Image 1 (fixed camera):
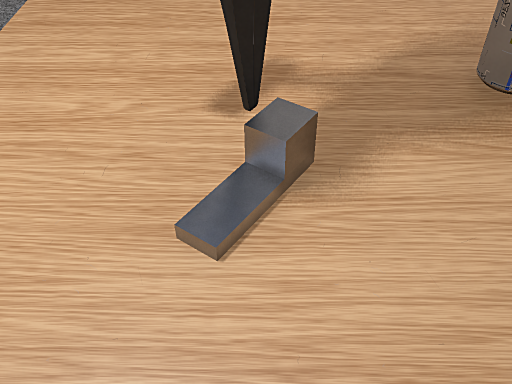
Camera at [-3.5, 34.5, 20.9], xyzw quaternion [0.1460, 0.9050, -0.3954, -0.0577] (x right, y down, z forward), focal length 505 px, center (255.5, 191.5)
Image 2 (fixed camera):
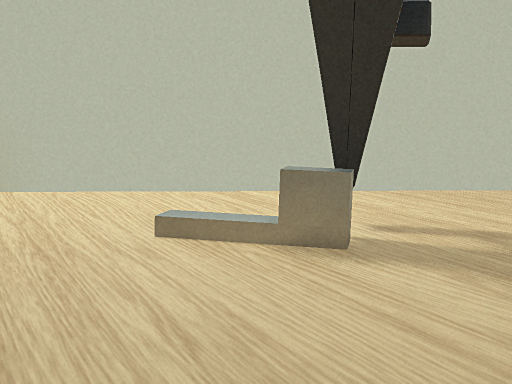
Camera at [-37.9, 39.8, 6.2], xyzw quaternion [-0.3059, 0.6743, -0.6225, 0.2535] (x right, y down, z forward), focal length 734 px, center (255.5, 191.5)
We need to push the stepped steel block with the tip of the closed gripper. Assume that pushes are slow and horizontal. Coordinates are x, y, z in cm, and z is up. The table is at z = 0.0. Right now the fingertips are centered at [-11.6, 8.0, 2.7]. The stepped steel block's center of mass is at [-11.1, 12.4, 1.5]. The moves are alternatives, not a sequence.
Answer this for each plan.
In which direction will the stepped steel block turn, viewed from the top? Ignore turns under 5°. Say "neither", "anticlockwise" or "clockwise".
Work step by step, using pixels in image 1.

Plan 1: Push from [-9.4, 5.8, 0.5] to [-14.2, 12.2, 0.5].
Center of mass: [265, 165]
Path: [212, 123] to [310, 164]
Looking along the push, its line passes 2.6 cm left of the center of mass.
Pushing on the left turns it clockwise.
Answer: clockwise

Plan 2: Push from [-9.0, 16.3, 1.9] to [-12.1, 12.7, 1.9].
Center of mass: [265, 165]
Path: [251, 210] to [282, 158]
Looking along the push, its line passes 0.9 cm right of the center of mass.
Pushing on the right turns it counterclockwise.
Answer: anticlockwise

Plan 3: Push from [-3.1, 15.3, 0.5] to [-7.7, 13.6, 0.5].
Center of mass: [265, 165]
Path: [141, 241] to [216, 201]
The line of the push goes through the center of mass.
The fingertip meets that side 73° from head-on, so it slides along it, and the force ends up right of the center of mass.
That turns it counterclockwise.
Answer: anticlockwise

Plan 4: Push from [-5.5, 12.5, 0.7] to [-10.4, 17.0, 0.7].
Center of mass: [265, 165]
Path: [175, 196] to [281, 230]
Looking along the push, its line passes 3.9 cm right of the center of mass.
Pushing on the right turns it counterclockwise.
Answer: anticlockwise

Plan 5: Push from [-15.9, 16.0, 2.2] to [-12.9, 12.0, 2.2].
Center of mass: [265, 165]
Path: [366, 175] to [291, 145]
Looking along the push, its line passes 1.7 cm right of the center of mass.
Pushing on the right turns it counterclockwise.
Answer: anticlockwise

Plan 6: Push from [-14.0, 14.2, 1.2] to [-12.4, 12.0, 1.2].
Center of mass: [265, 165]
Path: [322, 176] to [283, 159]
Looking along the push, its line passes 1.3 cm right of the center of mass.
Pushing on the right turns it counterclockwise.
Answer: anticlockwise
